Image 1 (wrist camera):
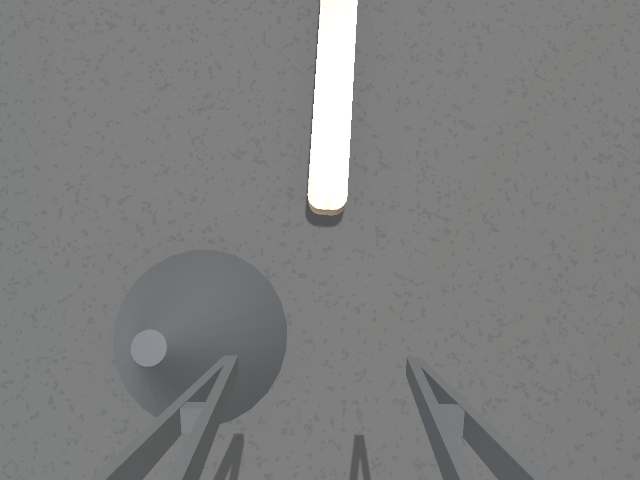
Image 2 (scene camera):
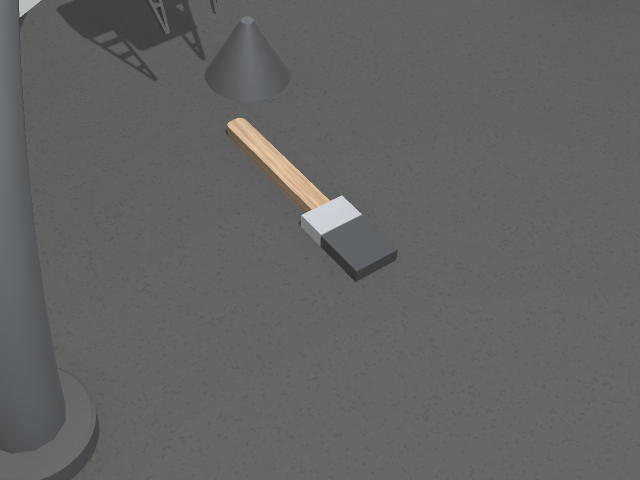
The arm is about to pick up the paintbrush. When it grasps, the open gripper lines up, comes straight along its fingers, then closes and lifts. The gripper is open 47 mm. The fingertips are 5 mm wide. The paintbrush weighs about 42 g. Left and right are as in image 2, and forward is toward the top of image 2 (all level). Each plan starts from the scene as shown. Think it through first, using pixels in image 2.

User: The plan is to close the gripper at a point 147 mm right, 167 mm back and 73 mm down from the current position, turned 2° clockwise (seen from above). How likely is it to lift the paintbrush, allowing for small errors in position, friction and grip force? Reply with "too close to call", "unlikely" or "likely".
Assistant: Open fingertips: (341, 241) and (387, 216)
Their height above the table: 5 mm
Way in: a finger hits the paintbrush at (337, 231).
Answer: unlikely

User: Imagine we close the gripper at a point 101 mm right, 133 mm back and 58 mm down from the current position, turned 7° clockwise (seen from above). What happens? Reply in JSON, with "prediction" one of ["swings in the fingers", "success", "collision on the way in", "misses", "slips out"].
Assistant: Open fingertips: (282, 193) and (331, 173)
Their height above the table: 20 mm
Way in: clear.
Between the pads: nothing. They close 8 mm short of it.
Answer: {"prediction": "misses"}

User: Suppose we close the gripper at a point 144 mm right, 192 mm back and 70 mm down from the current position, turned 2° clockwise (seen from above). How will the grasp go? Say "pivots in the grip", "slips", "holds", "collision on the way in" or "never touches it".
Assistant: Open fingertips: (338, 261) and (385, 236)
Their height above the table: 8 mm
Way in: clear.
The fingers overlap it by 5 mm from their tips.
Width at the pads: 39 mm
Once gripped, the pads press on it head-on.
Weight: about 42 g
Center of mass: (314, 204)
The pads can hold that.
Answer: holds

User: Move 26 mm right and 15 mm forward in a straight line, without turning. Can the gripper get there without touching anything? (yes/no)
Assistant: Path of the gripper's tip: (191, 22) to (223, 14)
Height above the table: 78 mm to 78 mm
Nothing is in the way.
Answer: yes

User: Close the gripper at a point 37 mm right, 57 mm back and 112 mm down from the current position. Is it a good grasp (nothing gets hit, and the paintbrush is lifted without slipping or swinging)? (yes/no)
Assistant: Open fingertips: (212, 178) and (255, 156)
Their height above the table: -34 mm
Way in: a finger hits the table at (201, 139).
Answer: no
